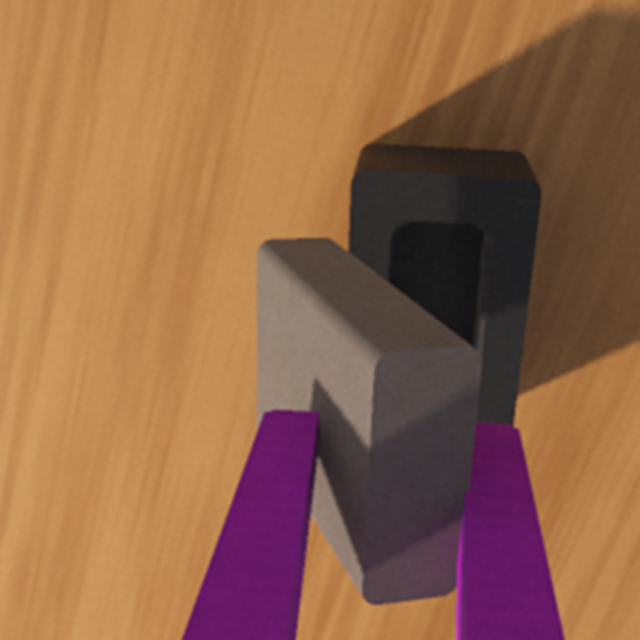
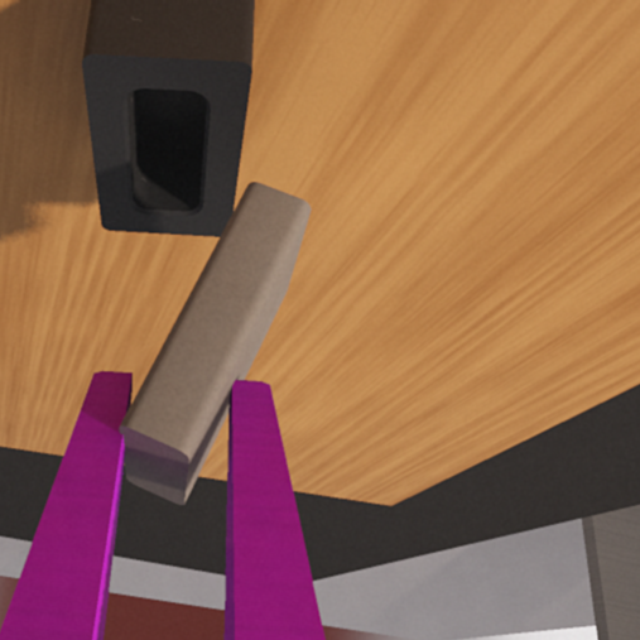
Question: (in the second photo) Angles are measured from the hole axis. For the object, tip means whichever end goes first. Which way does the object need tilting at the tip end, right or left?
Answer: Left
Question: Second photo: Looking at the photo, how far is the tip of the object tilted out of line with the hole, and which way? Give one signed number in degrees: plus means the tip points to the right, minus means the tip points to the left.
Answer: 21°
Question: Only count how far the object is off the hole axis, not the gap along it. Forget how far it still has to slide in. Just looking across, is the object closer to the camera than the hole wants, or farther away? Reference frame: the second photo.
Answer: farther away
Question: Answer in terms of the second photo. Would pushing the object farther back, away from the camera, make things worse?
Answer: Yes
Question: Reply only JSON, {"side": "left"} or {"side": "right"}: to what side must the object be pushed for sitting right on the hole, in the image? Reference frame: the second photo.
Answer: {"side": "left"}
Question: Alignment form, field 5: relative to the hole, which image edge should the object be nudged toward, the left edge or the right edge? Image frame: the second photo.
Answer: Left edge
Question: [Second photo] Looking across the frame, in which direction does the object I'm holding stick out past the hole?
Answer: To the right.
